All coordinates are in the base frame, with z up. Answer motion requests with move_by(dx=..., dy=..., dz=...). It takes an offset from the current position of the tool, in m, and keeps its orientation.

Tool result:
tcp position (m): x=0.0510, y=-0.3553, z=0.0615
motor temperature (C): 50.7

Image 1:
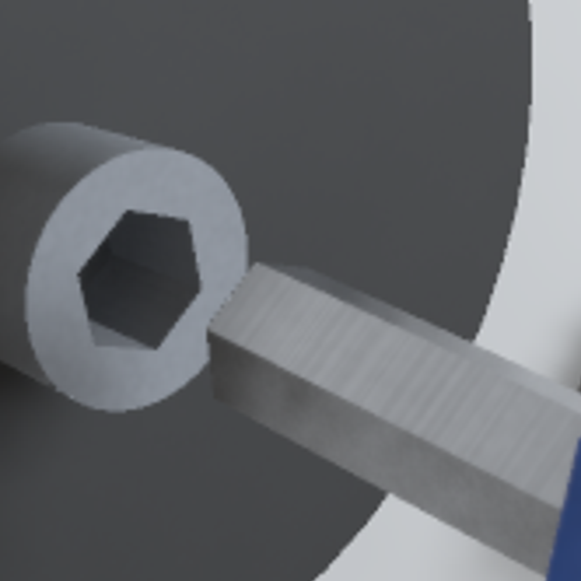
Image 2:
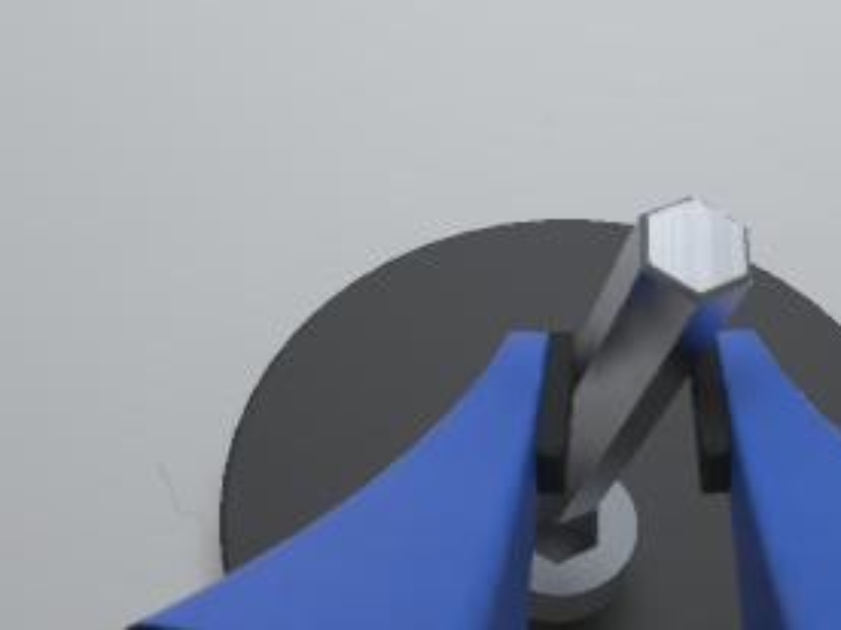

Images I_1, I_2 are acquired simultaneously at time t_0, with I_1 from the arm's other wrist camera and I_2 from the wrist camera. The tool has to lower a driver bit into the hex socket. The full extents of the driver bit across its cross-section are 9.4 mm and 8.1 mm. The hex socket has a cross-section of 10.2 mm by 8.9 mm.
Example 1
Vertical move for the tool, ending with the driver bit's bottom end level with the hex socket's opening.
move_by(dx=0.0000, dy=0.0000, dz=-0.0130)
